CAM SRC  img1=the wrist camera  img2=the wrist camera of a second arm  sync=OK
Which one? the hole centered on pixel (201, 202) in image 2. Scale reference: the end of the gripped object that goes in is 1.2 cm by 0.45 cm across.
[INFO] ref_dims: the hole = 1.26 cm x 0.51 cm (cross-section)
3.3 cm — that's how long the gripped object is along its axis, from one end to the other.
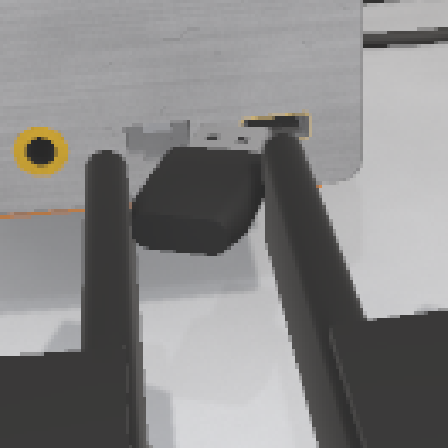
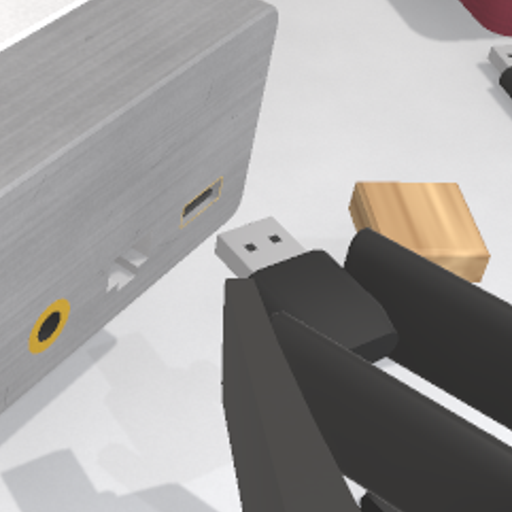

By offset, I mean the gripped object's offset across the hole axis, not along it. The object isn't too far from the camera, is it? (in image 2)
No, it isn't.
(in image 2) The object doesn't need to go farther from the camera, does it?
Yes, it does.
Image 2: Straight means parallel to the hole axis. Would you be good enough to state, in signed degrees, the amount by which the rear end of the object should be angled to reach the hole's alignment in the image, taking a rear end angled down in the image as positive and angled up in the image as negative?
-13°
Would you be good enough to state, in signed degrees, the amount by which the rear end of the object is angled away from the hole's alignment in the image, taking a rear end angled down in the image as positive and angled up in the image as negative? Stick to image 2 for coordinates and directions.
+13°
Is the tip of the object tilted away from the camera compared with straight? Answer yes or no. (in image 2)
yes
